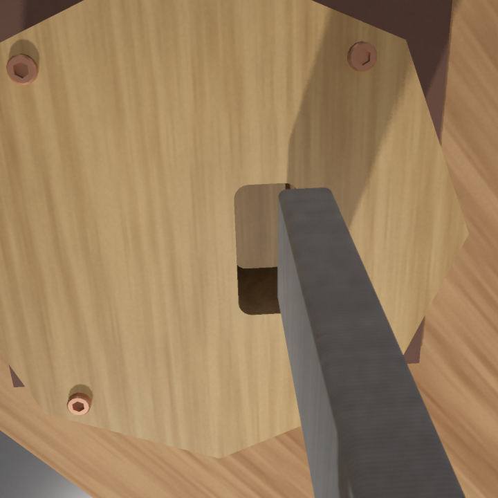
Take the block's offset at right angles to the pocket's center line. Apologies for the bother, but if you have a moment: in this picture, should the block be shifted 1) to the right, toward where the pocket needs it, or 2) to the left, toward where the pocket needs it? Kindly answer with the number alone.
2
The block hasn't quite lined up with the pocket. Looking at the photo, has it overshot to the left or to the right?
It has overshot to the right.
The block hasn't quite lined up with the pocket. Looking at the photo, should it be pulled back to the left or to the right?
It should be pulled back to the left.
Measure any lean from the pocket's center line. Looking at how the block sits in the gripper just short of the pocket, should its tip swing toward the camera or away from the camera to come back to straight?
Its tip should swing 8° away from the camera.
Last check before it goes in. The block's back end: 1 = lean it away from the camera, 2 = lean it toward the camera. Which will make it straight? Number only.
2
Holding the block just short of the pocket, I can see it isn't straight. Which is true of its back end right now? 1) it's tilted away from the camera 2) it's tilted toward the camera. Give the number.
1
